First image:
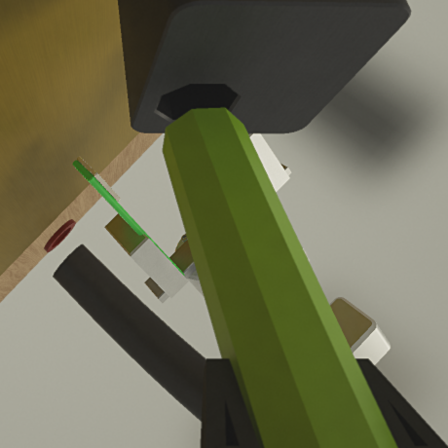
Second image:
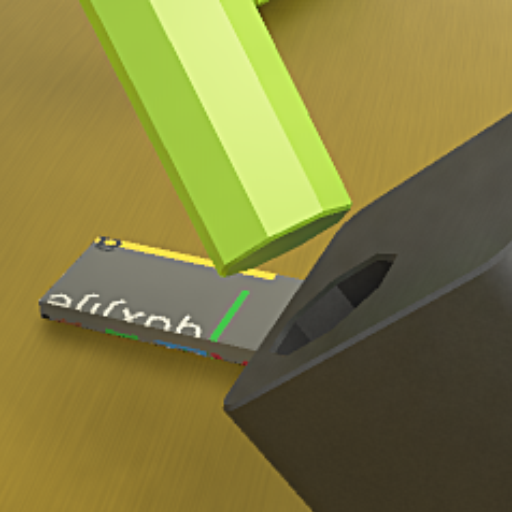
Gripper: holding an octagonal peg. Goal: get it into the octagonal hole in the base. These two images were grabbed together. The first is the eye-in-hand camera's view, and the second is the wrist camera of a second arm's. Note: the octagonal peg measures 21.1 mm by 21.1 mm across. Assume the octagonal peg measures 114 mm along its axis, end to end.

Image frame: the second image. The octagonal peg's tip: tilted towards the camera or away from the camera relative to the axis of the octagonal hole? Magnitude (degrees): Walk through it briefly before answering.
If it were straight, the octagonal peg would be seen about 80° from end-on
It's seen about 97° from end-on
Its back end leans 97 - 80 = 17° away from the camera, so its tip points towards the camera
Answer: 17 deg towards
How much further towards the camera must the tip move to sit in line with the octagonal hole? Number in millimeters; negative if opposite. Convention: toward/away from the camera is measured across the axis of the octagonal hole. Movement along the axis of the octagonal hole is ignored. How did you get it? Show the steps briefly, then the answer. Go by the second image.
The second image: tip at (286,243), octagonal hole at (331,303)
The first image: tip at (201,136), octagonal hole at (196,104)
Let g be the gap along the axis, d the offset away from the second image's camera, and s the offset to the right in the second image
s ≈ 0.3 mm
In the second image it looks 11.1 mm out along the axis: 0.97 g + 0.23 d = 11.1
In the first image it looks 8.8 mm out along the axis: 0.88 g - 0.45 d - 0.12 s = 8.8
Solving: g = 11.0 mm, d = 1.9 mm
Answer: 1.9
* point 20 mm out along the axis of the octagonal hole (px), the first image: (208,169)
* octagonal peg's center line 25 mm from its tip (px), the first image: (229,208)
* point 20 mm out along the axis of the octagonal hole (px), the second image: (247,197)
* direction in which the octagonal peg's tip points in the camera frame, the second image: [0.45, 0.89, 0.11]
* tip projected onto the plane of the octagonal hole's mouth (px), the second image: (331,300)
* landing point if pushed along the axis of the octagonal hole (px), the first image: (195,101)
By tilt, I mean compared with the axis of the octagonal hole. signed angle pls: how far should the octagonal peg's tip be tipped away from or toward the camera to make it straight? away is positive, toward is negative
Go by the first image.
-19°
